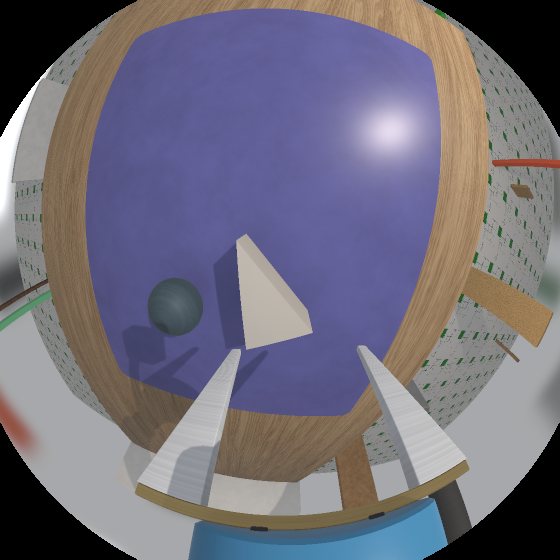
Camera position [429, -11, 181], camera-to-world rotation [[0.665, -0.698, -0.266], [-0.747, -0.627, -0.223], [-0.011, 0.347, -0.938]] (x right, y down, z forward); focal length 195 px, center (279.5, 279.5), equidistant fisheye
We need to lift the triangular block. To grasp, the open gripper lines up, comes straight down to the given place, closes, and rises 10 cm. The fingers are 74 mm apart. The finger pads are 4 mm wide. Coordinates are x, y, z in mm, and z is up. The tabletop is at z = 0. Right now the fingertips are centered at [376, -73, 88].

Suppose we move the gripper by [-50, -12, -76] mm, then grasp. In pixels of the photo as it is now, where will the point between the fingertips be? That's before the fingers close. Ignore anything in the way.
[269, 336]

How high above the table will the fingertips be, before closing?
12 mm

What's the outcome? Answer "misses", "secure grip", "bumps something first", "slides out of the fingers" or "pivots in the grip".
misses
